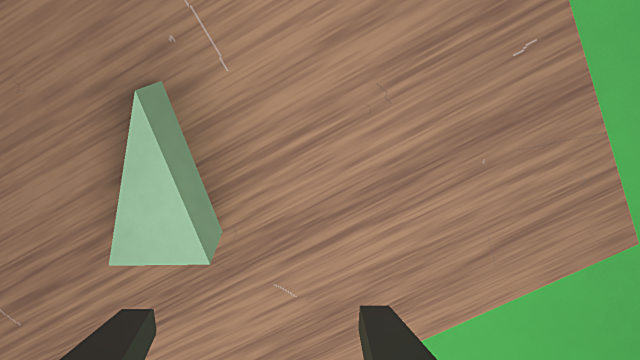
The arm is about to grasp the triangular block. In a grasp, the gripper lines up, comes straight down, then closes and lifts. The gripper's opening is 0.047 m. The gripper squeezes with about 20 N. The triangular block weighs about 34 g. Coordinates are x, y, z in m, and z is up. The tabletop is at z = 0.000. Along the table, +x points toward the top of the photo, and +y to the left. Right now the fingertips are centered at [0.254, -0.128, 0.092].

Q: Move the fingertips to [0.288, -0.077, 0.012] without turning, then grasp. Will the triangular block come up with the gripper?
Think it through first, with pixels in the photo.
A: Open fingertips: [75, 108] and [200, 109]
Their height above the table: 0.012 m
Way in: clear.
The fingers overlap it by 0.016 m from their tips.
Width at the pads: 0.007 m
Once gripped, the pads press on it about 15° from head-on.
Weight: about 34 g
Center of mass: [163, 198], 0.036 m horizontally from the middle of where it's gripped
The pads can hold that.
Answer: Yes

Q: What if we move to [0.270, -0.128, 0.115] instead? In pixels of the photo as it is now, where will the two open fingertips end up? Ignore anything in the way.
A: [95, 330] and [379, 325]

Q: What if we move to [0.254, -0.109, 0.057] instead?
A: [128, 242] and [281, 241]

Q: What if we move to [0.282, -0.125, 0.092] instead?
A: [119, 206] and [348, 205]

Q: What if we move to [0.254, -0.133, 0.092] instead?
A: [176, 318] and [379, 314]
